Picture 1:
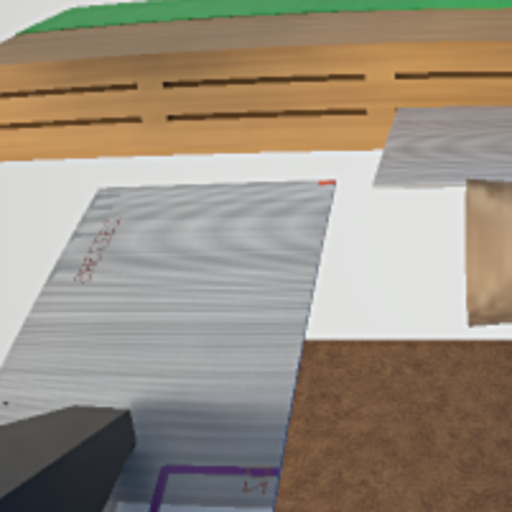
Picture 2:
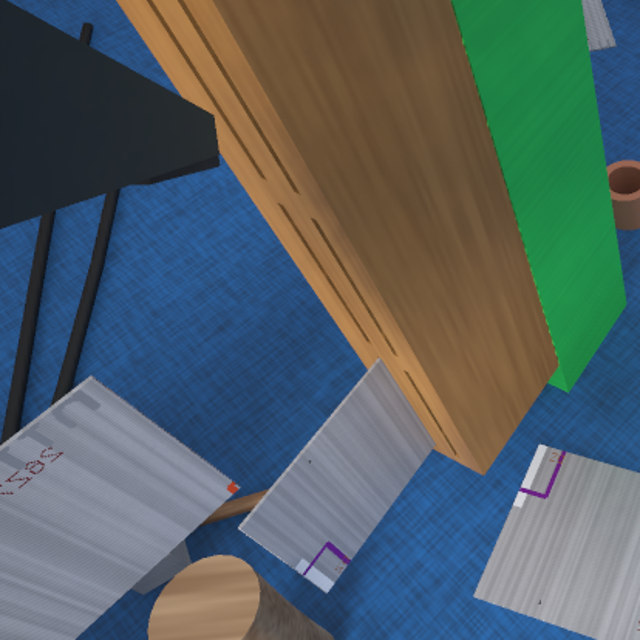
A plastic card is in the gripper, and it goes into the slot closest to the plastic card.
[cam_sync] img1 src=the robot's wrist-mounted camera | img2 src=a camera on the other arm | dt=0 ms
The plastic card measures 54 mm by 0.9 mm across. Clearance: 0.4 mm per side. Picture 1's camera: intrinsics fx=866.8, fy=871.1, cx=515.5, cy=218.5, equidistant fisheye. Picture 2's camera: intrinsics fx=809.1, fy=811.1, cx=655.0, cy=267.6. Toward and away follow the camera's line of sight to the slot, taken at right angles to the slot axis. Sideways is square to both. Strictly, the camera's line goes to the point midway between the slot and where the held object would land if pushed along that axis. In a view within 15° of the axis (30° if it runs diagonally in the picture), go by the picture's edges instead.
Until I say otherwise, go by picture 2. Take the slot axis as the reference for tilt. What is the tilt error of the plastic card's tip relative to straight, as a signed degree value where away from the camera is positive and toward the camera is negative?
-8°
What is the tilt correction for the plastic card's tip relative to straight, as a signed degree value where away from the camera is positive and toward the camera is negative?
+8°
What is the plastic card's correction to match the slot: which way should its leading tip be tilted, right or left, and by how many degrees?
Left, 7 degrees
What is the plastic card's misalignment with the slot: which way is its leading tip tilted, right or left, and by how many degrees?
Right, 7 degrees
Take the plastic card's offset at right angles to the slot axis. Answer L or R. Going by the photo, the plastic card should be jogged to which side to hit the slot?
R
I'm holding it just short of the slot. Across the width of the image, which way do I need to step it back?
To the right.
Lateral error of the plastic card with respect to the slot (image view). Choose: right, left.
Left
